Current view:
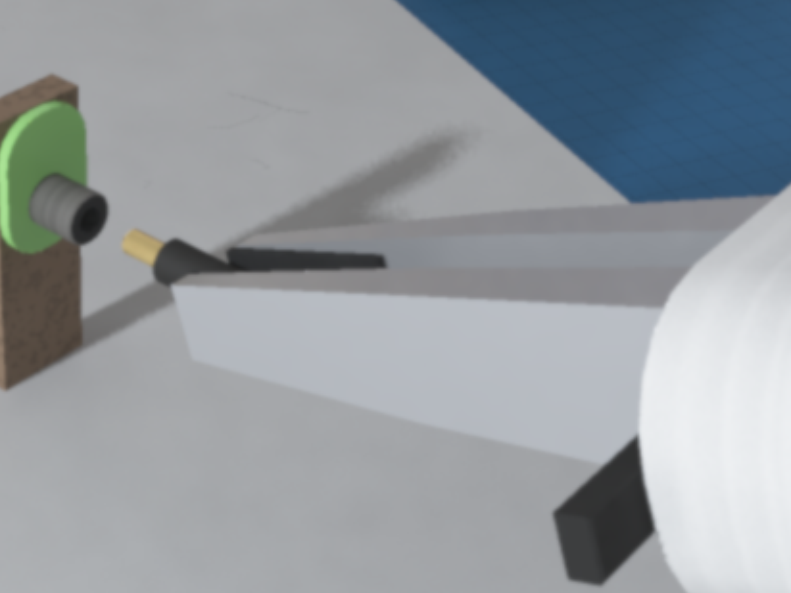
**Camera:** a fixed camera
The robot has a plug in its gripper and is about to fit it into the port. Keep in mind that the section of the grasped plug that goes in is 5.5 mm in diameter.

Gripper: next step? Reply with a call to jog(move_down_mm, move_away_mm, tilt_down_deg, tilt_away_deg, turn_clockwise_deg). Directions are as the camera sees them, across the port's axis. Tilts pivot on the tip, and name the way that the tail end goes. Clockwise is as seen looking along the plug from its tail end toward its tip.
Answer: jog(0.0, 0.0, 0, 0, 0)
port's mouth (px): (89, 220)
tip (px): (128, 239)
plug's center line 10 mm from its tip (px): (165, 258)
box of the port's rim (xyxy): [79, 206, 99, 233]
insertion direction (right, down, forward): [-0.78, -0.36, 0.51]
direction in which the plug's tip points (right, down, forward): [-0.78, -0.36, 0.51]
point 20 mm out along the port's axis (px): (161, 256)
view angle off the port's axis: 53°
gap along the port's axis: 11 mm
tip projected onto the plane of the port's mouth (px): (90, 220)
